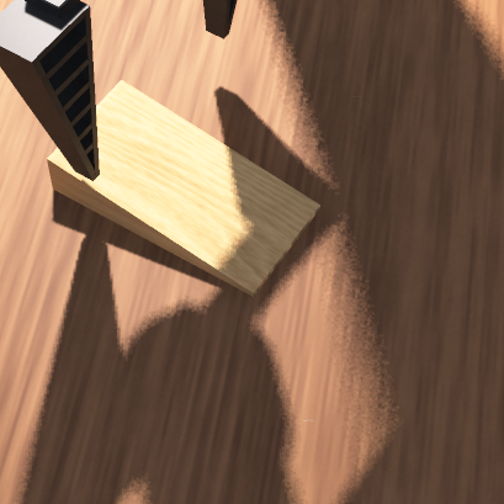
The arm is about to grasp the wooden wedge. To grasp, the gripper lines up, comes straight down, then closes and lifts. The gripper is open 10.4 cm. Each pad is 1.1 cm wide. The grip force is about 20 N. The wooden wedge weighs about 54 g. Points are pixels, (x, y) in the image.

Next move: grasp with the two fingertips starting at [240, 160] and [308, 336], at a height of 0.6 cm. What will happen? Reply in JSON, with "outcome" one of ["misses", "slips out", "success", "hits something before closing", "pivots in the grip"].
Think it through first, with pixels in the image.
Way in: a finger hits the wooden wedge at [227, 146].
Answer: {"outcome": "hits something before closing"}
